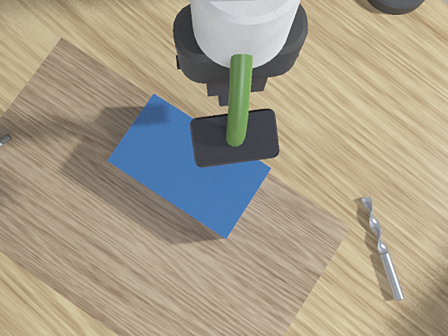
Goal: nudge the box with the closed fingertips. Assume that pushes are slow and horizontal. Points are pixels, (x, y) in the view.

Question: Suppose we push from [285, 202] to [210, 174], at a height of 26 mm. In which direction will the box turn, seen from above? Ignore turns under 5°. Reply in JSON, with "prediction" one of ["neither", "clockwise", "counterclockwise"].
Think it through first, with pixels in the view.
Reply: In the view, it goes mostly left.
The center of mass is at [190, 167].
The push's line passes through the center of mass.
Pushing left, through the center of mass, slides it with almost no turn.
Answer: {"prediction": "neither"}
